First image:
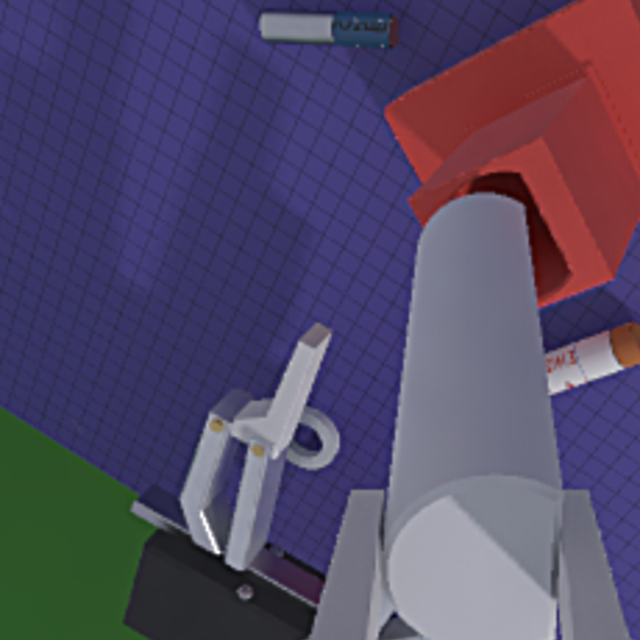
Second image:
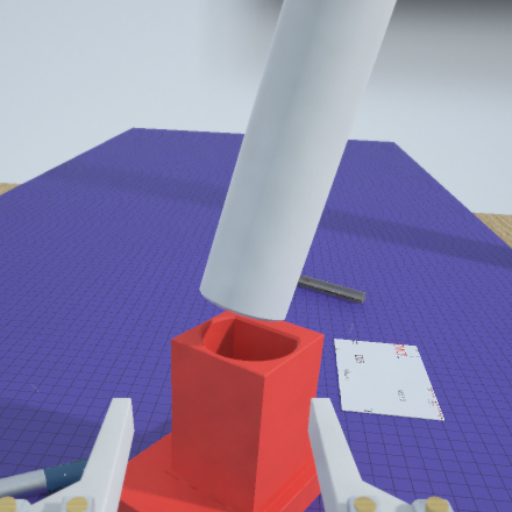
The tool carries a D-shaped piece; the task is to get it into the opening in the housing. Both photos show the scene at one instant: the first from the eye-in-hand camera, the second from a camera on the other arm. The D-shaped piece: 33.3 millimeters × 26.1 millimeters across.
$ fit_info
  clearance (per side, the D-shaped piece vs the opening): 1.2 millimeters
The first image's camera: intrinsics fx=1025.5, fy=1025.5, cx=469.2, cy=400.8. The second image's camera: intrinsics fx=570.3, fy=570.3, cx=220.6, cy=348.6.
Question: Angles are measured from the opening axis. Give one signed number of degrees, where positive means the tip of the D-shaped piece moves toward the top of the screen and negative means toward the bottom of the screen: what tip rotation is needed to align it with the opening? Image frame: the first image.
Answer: 2

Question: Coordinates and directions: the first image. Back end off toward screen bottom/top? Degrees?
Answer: Toward screen top, 2°

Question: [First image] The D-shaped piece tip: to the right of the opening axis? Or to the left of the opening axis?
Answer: Left

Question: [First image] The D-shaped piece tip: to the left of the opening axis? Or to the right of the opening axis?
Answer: Left

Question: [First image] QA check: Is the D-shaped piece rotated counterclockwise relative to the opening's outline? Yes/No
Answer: No

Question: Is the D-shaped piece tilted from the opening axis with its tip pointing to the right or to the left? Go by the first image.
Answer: Left
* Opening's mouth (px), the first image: (508, 239)
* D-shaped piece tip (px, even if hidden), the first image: (484, 256)
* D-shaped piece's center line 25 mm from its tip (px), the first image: (485, 297)
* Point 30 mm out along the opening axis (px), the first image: (476, 288)
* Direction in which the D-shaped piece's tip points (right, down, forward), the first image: [0.00, -0.50, 0.87]
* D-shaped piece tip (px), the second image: (243, 304)
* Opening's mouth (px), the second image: (249, 336)
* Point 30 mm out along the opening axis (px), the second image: (254, 258)
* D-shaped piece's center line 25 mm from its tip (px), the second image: (265, 237)
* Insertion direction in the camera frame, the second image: [-0.04, 0.88, 0.47]
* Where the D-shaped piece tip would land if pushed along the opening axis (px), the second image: (241, 336)
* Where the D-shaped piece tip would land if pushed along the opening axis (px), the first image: (497, 236)
